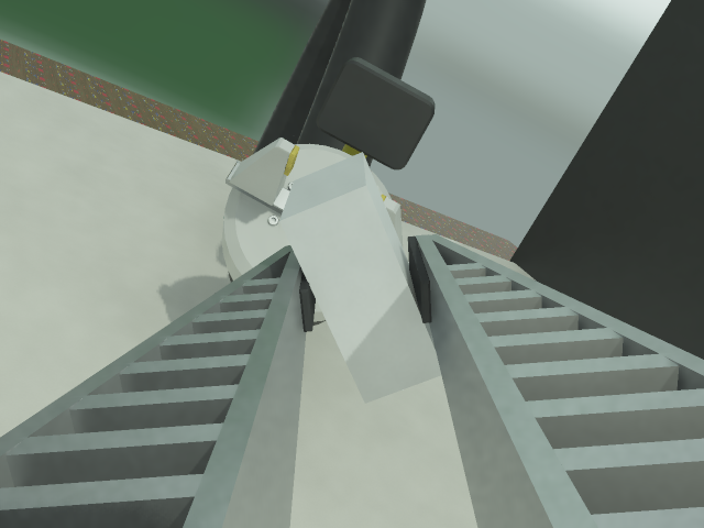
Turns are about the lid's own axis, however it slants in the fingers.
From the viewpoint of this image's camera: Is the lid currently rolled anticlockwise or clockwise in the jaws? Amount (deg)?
anticlockwise, 18 deg
